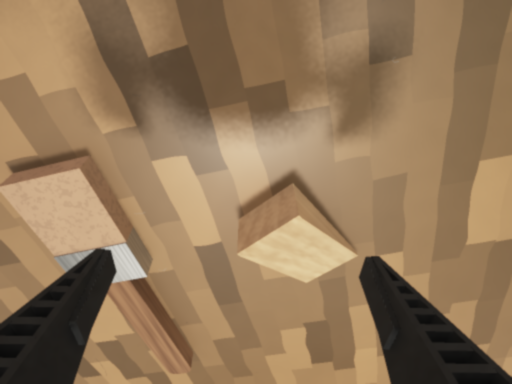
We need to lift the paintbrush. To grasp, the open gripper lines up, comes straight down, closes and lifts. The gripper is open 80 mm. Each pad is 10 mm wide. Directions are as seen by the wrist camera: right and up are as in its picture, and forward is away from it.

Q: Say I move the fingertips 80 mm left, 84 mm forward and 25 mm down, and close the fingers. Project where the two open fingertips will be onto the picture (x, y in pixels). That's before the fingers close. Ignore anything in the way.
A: [38, 273] and [178, 277]

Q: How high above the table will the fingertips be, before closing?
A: 6 mm

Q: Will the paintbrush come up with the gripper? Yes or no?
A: Yes

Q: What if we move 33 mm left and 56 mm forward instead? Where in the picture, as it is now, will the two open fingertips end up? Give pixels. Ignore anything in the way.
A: [96, 236] and [259, 241]

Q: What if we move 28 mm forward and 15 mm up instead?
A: [144, 208] and [339, 214]
